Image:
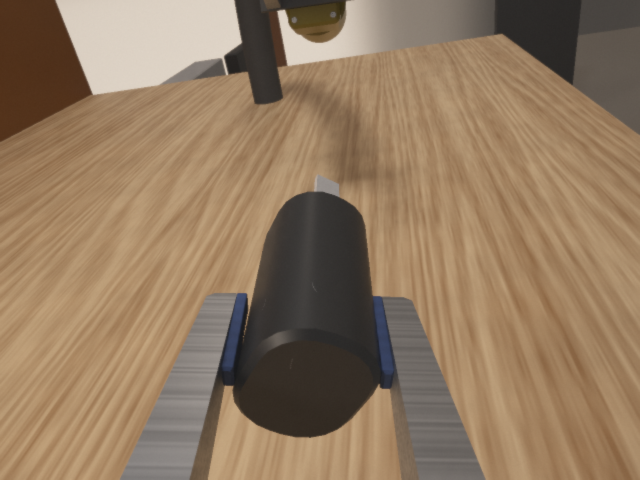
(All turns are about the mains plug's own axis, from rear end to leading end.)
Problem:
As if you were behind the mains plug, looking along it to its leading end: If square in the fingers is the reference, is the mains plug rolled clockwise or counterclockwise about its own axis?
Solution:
Clockwise

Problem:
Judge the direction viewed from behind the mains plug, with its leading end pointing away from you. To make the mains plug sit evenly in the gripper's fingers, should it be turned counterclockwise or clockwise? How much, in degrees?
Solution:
25° counterclockwise
